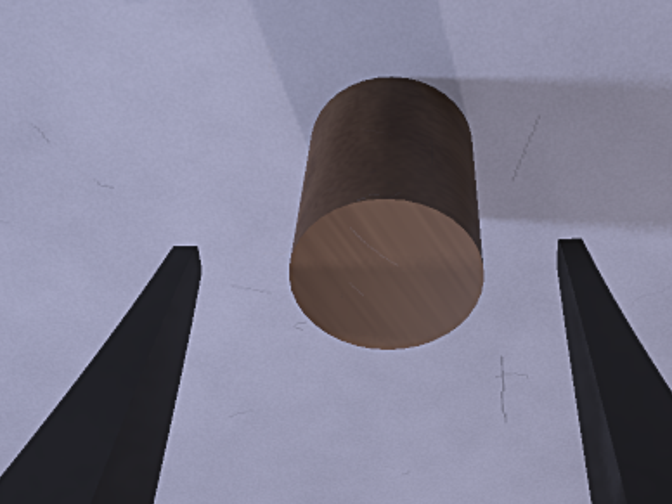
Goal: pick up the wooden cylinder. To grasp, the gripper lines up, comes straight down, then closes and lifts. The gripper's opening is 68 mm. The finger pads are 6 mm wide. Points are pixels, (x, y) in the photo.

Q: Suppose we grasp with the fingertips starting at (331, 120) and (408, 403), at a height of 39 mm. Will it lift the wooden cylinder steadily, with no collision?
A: Yes
